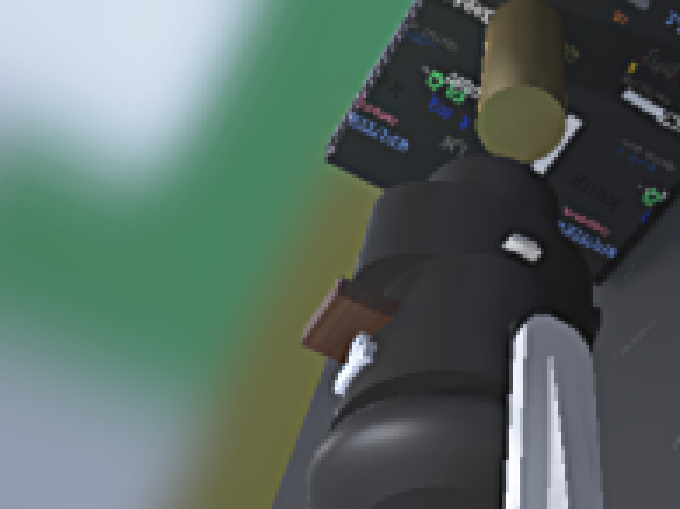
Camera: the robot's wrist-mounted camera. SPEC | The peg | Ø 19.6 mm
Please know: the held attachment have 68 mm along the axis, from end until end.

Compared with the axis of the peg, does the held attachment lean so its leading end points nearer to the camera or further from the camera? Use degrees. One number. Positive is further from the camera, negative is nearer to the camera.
-3

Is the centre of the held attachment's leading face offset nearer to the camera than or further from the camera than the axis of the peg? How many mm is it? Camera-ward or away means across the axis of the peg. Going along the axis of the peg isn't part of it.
3 mm nearer

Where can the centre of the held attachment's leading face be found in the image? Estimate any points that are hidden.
[489, 210]

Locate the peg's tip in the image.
[521, 125]

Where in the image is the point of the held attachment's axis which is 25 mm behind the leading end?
[477, 306]

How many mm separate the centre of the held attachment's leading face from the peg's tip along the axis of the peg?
37 mm

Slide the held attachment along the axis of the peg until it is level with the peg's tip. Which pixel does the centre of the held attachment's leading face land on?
[497, 110]
